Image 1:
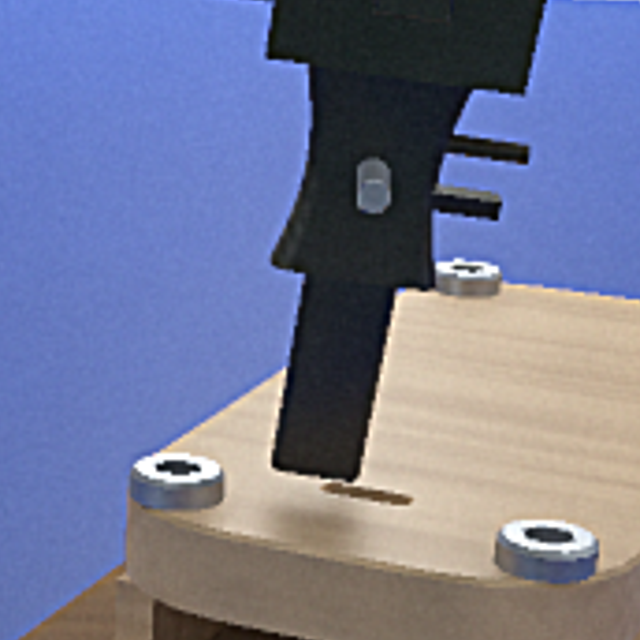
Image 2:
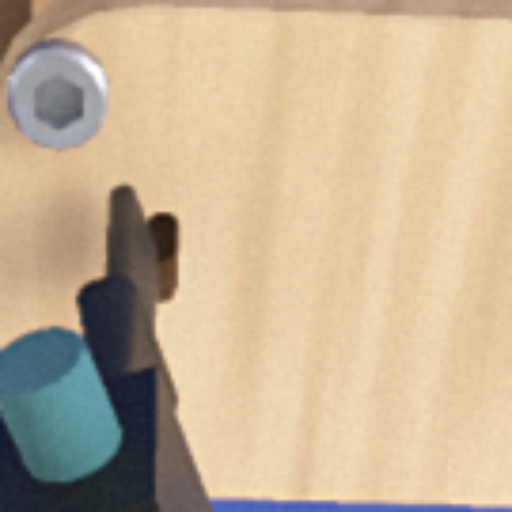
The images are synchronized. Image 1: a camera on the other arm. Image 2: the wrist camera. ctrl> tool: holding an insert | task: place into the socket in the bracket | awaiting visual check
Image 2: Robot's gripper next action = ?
Swing the insert's rear end 6 degrees toward the camera, pivoting on its tip. Turn it 20 degrees clockwise, as seen from its rear end. Shift the insert 2.0 mm right and 3.5 mm away from the camera. Then push it straight in.
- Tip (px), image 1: (314, 472)
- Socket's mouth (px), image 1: (366, 493)
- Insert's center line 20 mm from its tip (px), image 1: (367, 196)
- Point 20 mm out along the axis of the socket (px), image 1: (393, 214)
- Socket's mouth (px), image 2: (161, 258)
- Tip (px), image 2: (133, 223)
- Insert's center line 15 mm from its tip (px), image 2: (129, 354)
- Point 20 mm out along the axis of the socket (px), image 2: (165, 406)
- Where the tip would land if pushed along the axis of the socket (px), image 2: (133, 212)
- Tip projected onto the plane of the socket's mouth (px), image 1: (312, 494)

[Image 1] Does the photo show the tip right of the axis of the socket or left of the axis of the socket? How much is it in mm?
3.9 mm left
